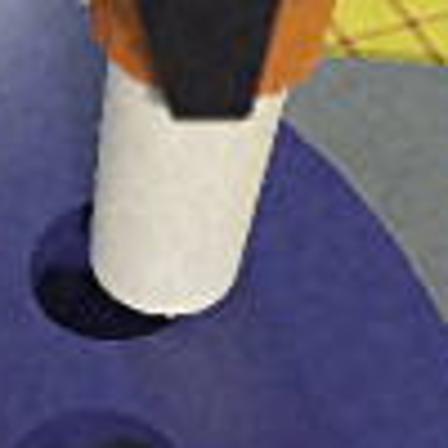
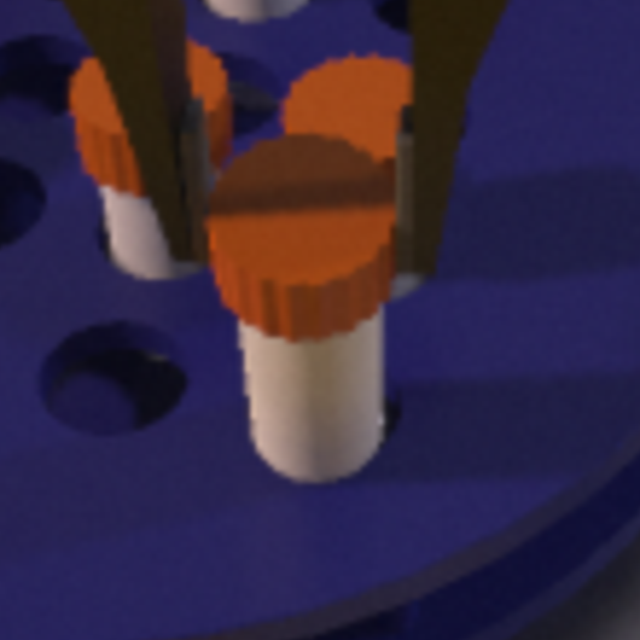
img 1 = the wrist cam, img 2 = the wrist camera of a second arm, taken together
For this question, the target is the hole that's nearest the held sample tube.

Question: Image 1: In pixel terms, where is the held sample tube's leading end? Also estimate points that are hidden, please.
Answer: (163, 258)
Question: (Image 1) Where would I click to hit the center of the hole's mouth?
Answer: (118, 265)
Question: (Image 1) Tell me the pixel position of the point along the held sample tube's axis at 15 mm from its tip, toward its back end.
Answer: (178, 175)
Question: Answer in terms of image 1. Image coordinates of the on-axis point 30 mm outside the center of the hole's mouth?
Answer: (92, 90)
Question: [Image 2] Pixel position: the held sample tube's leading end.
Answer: (318, 429)
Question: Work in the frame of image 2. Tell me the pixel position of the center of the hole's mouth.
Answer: (324, 405)
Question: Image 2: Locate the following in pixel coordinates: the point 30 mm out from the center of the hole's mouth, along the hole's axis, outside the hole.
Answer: (316, 247)
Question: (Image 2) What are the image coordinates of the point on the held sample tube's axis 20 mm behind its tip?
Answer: (312, 347)
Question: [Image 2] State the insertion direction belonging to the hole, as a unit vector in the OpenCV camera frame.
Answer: [0.05, 0.63, 0.78]
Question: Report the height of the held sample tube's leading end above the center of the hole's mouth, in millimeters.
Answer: 1.4
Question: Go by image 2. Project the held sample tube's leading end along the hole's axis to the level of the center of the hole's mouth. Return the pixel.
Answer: (318, 435)
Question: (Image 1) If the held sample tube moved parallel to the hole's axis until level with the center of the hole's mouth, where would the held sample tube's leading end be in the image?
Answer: (164, 265)
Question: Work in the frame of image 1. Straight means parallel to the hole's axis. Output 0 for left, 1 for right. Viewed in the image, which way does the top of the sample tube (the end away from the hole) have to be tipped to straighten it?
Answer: 0
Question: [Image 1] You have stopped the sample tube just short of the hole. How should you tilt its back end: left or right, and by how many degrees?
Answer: Left, 9°
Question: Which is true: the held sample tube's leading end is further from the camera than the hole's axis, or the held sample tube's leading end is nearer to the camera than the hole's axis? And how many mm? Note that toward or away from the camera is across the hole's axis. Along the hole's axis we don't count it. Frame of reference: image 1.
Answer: 0.8 mm nearer
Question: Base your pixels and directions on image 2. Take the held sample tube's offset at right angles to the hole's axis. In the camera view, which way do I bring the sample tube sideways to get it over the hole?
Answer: To the right
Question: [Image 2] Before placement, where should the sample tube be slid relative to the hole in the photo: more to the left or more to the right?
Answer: It should be slid more to the right.
